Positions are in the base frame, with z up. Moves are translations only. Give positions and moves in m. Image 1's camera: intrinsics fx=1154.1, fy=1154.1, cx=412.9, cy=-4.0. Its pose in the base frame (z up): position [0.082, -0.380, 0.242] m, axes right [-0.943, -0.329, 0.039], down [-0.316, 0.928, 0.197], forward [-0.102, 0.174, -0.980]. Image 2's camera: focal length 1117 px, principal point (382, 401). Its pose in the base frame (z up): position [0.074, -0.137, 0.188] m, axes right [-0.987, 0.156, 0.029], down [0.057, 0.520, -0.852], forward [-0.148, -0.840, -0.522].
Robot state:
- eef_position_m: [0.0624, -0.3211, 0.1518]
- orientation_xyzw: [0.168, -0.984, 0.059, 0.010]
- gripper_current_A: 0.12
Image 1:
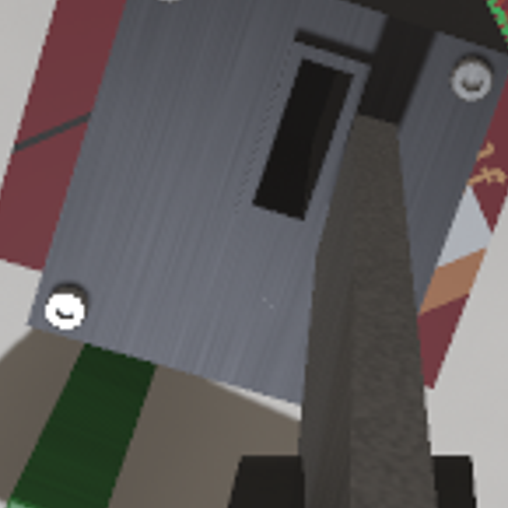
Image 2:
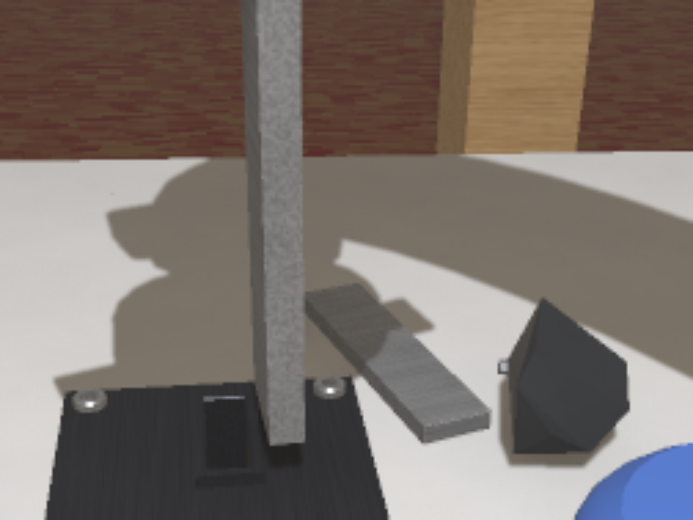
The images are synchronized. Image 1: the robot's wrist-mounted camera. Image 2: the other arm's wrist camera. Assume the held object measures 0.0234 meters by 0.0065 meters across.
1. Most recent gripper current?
0.12 A
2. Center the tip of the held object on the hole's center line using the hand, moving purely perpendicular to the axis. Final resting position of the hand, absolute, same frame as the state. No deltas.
[0.0724, -0.3242, 0.1518]
